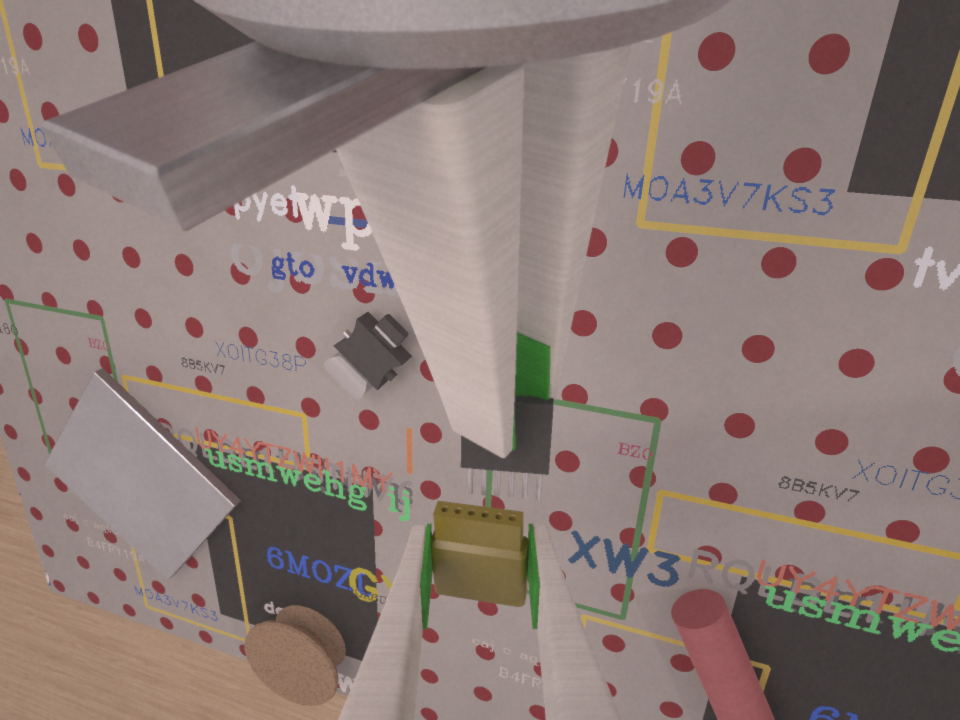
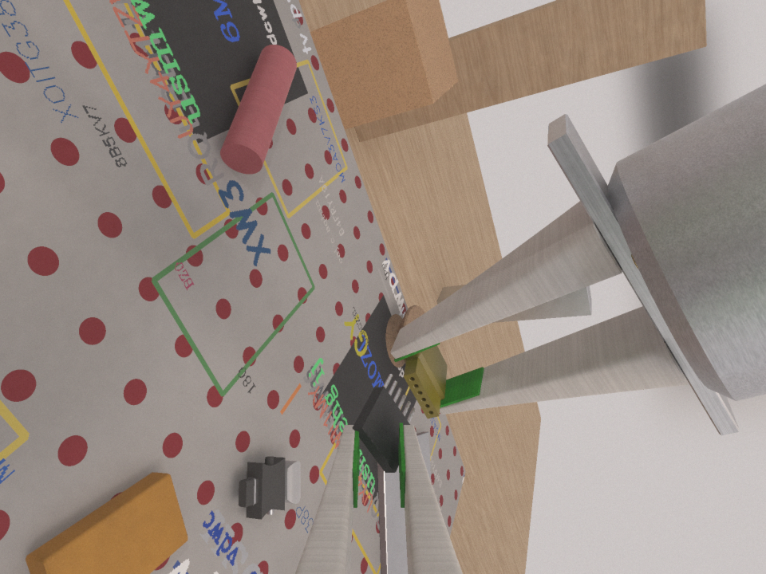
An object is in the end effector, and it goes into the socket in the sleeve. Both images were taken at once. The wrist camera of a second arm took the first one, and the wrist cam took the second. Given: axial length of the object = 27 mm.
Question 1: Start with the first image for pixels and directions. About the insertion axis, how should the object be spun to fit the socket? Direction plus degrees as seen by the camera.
CW 4.3°

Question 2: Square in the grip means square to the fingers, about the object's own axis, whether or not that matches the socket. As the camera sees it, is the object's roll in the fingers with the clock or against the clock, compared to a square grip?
against the clock

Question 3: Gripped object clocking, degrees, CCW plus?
+32.7°

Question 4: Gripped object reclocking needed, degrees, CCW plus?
-32.7°

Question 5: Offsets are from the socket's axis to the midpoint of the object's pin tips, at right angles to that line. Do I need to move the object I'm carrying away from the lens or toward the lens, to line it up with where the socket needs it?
I need to move it toward the lens.

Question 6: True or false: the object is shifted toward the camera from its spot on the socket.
False

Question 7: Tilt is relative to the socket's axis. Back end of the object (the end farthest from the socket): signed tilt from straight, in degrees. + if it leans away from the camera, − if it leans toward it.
13.8°

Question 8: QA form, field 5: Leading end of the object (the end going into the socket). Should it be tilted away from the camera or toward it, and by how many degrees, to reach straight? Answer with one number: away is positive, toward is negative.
13.8°

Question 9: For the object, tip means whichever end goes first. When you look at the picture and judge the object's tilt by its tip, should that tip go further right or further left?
The tip should go further right.

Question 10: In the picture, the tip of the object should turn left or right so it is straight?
right

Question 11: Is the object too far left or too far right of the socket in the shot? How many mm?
Right, 6.6 mm
